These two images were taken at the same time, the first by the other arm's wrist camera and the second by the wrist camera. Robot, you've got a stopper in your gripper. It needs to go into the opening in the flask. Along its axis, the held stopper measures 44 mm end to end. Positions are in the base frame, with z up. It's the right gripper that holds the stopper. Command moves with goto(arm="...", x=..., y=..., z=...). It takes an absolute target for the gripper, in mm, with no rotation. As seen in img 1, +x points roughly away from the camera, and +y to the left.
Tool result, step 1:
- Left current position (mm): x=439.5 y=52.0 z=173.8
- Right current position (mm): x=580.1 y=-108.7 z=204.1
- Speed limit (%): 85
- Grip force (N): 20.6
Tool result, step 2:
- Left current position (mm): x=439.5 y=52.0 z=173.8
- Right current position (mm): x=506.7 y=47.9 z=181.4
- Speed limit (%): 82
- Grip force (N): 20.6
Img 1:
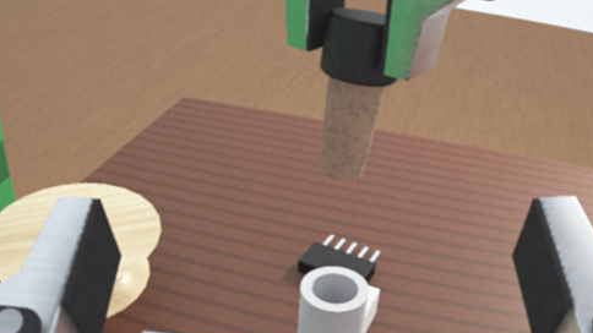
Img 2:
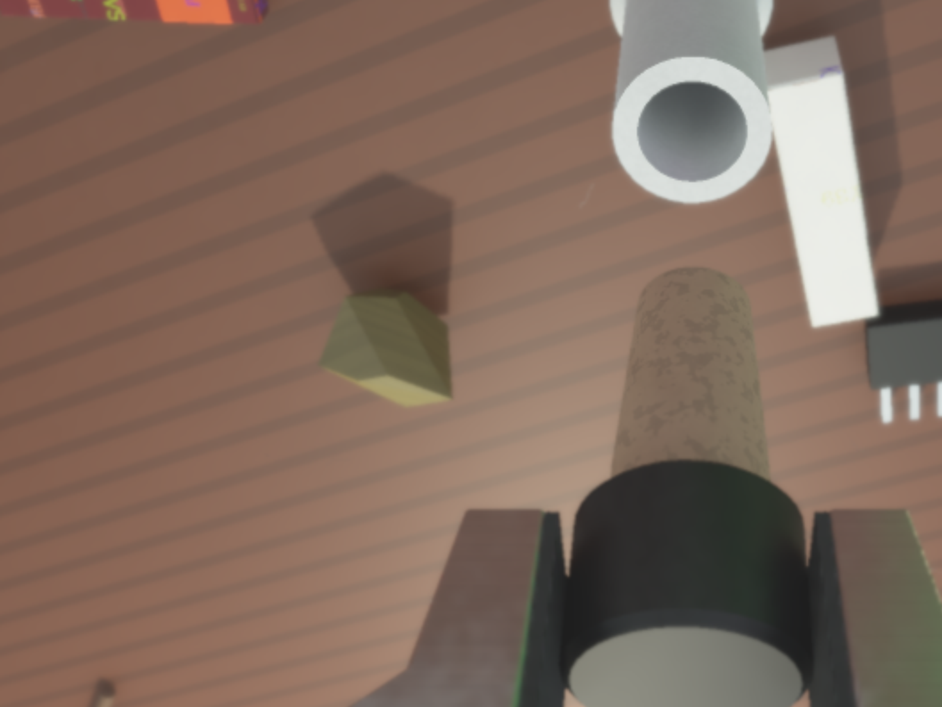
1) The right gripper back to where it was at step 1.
goto(arm="right", x=580.1, y=-108.7, z=204.1)
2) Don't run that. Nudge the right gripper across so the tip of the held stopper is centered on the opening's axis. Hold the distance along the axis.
goto(arm="right", x=509.5, y=46.3, z=181.4)
